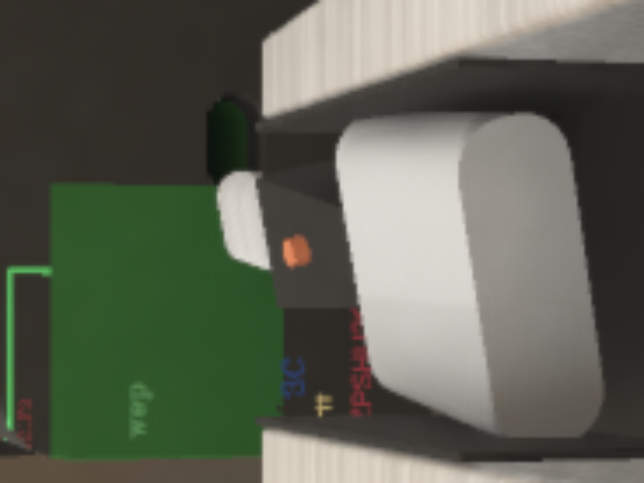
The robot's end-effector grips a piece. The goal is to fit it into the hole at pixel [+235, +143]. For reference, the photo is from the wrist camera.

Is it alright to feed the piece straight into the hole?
No. Swing the piece's back end 8° toward the top of the picture and 2° to the far side, pivoting on its leading end. Twist it 13° clockwise, as seen from its back end. Move the piece 0.7 cm toward the top of the picture and 0.5 cm to the far side. Then guide it straight in.

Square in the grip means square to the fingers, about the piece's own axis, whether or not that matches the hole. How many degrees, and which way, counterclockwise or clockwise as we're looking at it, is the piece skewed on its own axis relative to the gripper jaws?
13 degrees counterclockwise
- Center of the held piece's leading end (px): (242,216)
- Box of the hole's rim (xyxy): [208, 95, 262, 191]
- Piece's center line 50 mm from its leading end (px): (488,274)
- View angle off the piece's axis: 20°
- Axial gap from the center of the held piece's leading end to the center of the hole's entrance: 1.2 cm
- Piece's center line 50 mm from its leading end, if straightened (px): (493,172)
